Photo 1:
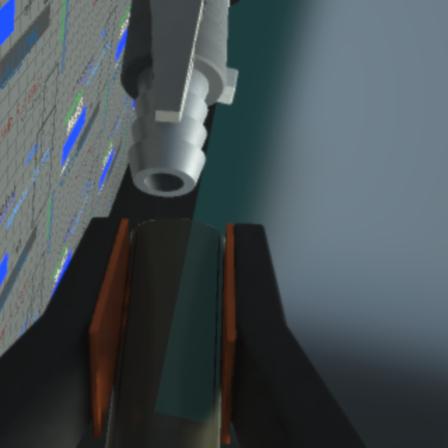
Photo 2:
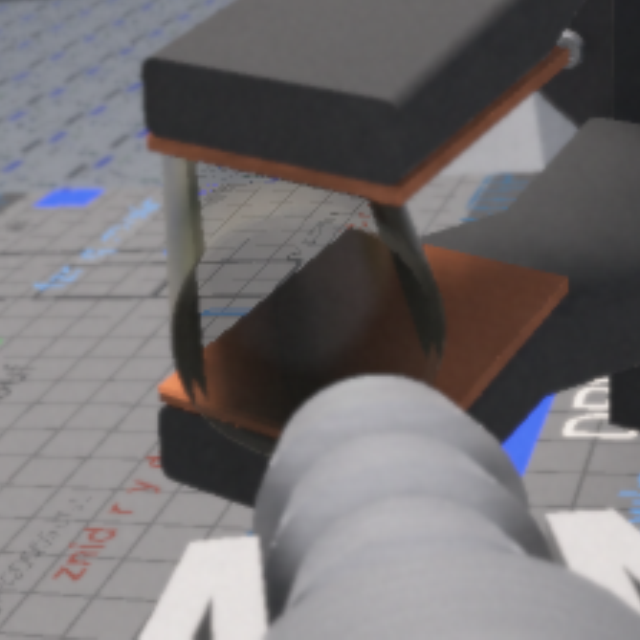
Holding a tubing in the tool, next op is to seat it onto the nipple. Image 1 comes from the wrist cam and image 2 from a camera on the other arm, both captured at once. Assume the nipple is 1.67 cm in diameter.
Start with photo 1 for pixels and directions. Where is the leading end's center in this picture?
[178, 237]

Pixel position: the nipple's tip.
[164, 182]

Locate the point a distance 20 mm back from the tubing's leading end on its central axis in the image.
[170, 339]

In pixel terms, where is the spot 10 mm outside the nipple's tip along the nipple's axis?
[160, 227]

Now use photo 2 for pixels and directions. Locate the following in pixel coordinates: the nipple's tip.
[376, 469]

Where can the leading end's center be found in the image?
[309, 336]

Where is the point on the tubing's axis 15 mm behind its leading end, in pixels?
[288, 241]

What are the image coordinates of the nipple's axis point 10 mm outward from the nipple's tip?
[355, 386]

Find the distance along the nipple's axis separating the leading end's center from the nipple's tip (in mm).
11

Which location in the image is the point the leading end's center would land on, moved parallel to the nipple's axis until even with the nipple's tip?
[327, 421]

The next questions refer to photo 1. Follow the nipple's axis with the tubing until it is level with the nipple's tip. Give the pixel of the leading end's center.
[181, 189]

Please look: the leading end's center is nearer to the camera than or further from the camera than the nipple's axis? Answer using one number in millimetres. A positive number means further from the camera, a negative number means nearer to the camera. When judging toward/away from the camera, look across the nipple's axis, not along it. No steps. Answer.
3

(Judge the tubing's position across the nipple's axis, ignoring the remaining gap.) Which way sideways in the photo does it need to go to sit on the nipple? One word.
left

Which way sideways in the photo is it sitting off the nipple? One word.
right
